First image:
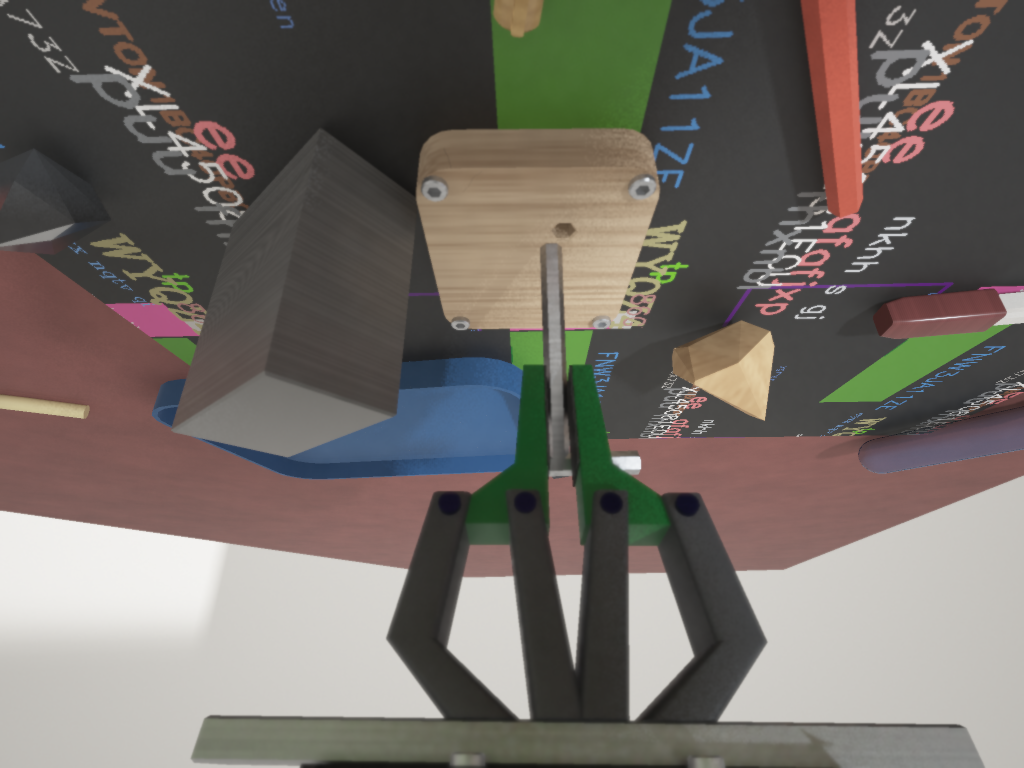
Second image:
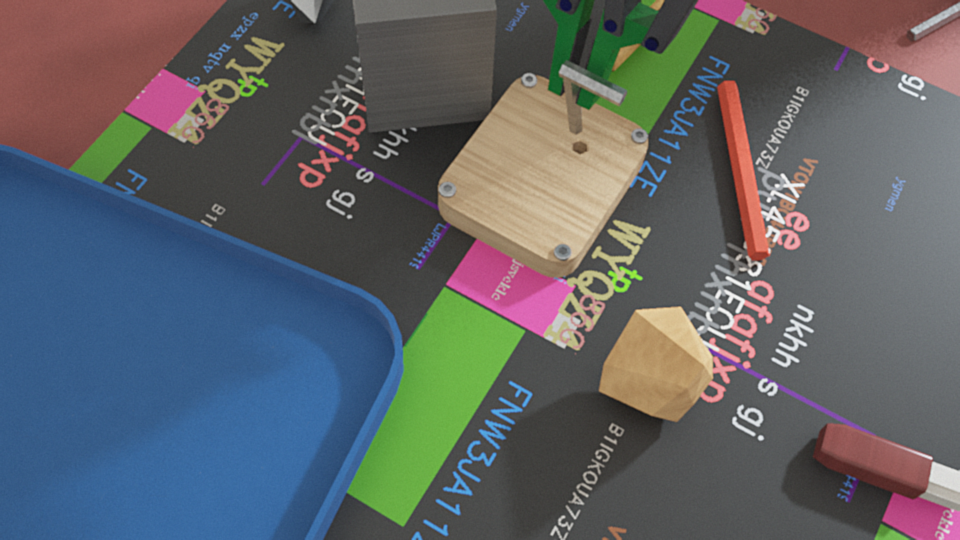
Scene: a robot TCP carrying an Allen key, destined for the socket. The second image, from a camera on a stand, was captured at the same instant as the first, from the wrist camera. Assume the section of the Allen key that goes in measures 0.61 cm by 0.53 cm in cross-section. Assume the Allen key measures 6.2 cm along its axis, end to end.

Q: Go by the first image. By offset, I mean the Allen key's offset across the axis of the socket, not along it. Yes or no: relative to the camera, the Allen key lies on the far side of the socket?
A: No
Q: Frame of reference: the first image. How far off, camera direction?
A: 2.8 mm too close to the camera.
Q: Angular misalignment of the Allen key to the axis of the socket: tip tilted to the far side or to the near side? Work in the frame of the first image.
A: near side
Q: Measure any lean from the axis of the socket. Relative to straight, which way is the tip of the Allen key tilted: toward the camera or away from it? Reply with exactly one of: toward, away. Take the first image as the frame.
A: toward
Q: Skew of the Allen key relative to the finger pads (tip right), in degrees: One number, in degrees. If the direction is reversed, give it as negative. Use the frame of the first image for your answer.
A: -2
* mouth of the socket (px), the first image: (563, 232)
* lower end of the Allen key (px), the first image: (550, 246)
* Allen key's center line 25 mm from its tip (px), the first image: (553, 336)
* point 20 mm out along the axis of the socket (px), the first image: (567, 290)
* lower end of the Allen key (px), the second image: (576, 128)
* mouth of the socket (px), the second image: (579, 146)
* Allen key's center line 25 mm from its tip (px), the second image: (573, 106)
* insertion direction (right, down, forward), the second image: [-0.03, 0.46, 0.89]
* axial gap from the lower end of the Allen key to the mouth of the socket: 7.0 mm
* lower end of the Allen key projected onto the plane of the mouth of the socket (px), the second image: (574, 138)
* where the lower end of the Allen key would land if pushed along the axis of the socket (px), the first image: (549, 226)
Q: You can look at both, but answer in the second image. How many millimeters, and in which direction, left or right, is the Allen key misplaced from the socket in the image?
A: 2.9 mm, left
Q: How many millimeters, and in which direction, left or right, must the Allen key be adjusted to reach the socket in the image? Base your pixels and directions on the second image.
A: 2.9 mm, right
